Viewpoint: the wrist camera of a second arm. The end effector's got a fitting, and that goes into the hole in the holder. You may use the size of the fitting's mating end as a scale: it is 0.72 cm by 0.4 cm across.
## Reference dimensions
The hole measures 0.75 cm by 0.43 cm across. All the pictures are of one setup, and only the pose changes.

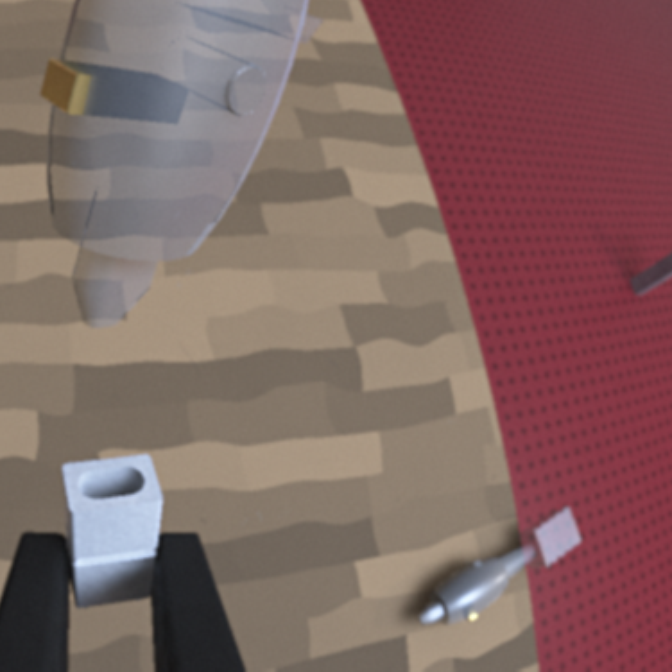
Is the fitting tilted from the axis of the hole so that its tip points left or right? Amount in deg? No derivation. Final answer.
13.7° left
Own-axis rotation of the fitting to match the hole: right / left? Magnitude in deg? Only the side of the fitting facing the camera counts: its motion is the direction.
24.3° left
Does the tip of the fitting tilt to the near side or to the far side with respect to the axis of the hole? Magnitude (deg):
6.3° to the near side
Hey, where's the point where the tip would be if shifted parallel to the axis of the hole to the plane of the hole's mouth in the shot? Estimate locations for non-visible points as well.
[98, 499]
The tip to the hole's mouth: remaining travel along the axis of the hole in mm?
25 mm

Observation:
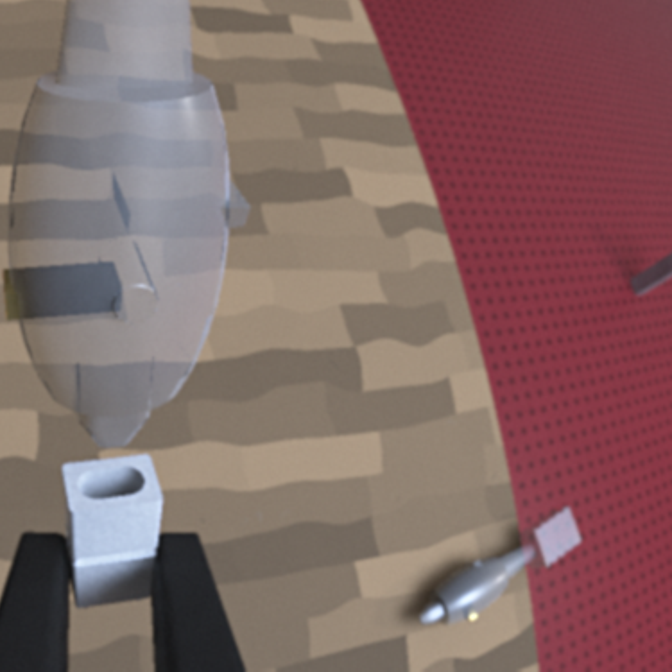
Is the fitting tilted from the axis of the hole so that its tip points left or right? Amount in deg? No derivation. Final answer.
0.0°
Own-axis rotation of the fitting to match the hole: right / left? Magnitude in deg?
0.0°
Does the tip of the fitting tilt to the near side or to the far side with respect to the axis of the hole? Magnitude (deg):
0.0°
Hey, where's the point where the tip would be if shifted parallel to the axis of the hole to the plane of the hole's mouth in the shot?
[111, 482]
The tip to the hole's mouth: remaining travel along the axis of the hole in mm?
7 mm

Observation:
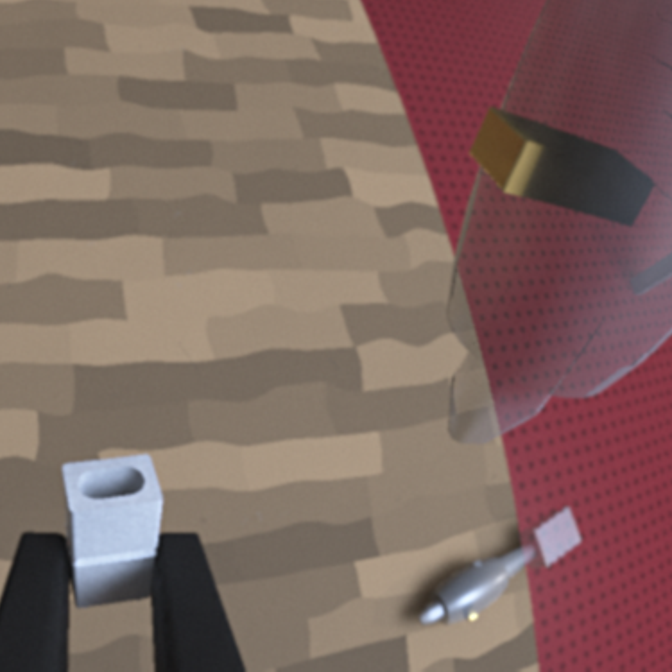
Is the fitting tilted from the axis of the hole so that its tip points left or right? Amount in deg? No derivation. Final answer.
10.0° left
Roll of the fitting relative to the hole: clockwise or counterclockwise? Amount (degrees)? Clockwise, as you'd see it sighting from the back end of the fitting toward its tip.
10.0° clockwise
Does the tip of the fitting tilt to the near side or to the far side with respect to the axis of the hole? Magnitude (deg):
0.7° to the far side
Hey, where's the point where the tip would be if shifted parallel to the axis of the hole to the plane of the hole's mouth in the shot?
[355, 631]
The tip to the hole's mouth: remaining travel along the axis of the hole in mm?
29 mm
